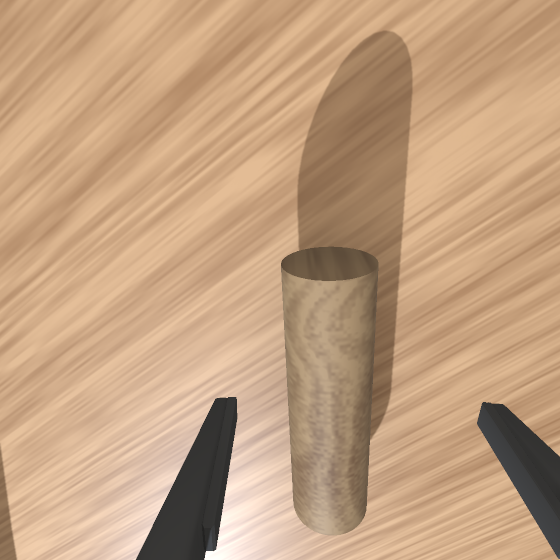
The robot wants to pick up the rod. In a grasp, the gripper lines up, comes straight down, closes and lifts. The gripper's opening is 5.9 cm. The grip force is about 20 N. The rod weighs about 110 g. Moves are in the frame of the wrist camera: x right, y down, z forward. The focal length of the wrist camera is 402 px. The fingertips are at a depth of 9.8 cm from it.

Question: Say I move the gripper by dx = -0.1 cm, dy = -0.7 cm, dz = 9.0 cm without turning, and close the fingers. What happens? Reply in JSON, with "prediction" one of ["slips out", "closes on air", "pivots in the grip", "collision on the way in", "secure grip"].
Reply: {"prediction": "secure grip"}

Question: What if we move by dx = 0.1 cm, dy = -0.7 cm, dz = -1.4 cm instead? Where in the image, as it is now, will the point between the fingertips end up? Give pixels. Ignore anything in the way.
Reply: [374, 399]

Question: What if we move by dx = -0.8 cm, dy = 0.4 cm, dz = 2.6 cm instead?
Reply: [315, 396]

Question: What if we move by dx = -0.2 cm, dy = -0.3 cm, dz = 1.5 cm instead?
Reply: [339, 382]

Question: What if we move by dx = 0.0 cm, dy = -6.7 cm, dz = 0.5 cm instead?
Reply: [353, 144]
